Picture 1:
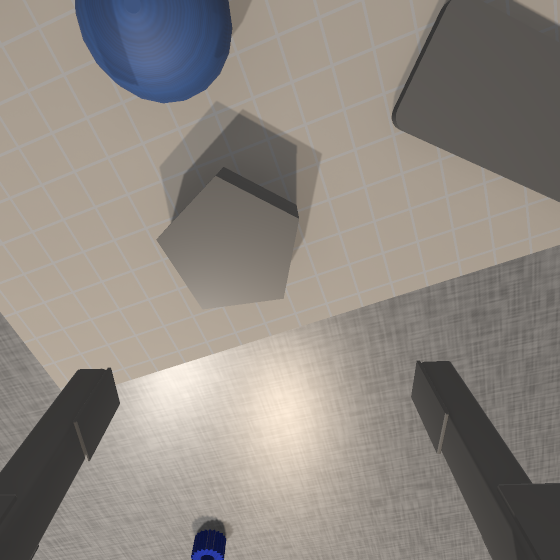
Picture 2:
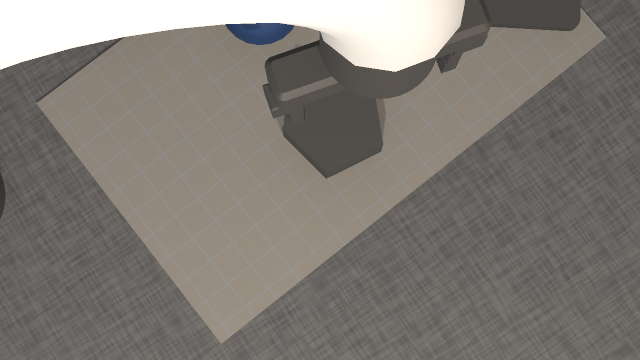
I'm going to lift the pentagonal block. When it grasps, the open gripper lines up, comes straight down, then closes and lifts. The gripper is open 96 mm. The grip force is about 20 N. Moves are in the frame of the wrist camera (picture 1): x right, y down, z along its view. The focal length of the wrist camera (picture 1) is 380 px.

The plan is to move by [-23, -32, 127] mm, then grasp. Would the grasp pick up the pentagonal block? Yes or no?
Yes

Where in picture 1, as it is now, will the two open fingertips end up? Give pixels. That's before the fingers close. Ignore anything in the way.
[164, 283] and [310, 279]

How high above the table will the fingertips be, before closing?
5 mm

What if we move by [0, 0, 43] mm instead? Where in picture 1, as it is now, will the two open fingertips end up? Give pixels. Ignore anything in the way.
[158, 358] and [378, 353]

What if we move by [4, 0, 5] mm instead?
[133, 382] and [419, 375]

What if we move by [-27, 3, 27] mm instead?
[77, 374] and [321, 368]

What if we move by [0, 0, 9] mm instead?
[127, 378] and [404, 372]

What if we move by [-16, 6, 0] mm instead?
[66, 402] and [364, 396]

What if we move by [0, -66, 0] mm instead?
[116, 182] and [413, 174]

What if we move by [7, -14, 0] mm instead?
[136, 341] and [434, 334]
